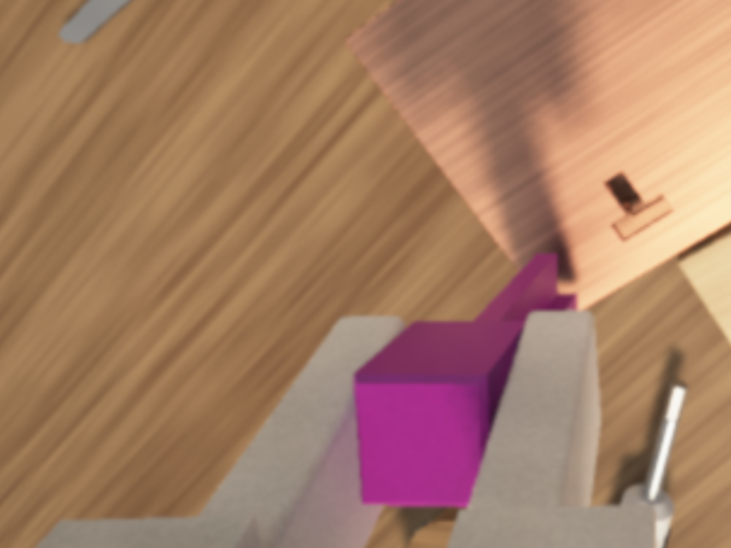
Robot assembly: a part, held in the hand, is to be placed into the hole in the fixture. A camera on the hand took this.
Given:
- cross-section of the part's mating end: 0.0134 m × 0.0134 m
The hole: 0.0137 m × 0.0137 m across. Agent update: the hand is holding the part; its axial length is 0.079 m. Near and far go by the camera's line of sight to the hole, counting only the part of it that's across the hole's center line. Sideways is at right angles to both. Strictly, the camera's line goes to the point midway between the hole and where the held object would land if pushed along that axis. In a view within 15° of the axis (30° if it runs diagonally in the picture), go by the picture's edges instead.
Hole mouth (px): (630, 201)
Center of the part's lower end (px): (547, 282)
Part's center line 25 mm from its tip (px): (519, 317)
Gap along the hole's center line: 5 mm
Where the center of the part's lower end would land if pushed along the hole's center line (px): (552, 273)
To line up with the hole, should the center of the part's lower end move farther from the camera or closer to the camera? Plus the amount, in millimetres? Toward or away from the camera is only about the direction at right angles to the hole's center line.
25 mm closer
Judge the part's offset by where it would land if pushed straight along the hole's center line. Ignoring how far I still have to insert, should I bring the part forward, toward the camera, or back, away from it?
I should bring it forward.
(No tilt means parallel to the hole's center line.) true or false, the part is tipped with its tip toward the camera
false
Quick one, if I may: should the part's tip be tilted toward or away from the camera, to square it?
Toward
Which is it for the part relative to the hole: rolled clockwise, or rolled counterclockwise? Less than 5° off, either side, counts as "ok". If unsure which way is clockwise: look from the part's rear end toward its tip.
Clockwise
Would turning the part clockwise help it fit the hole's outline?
No.
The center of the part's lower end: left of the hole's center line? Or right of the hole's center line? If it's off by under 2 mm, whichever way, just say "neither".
Left
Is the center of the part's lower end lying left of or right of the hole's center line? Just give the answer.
Left
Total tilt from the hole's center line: 10°
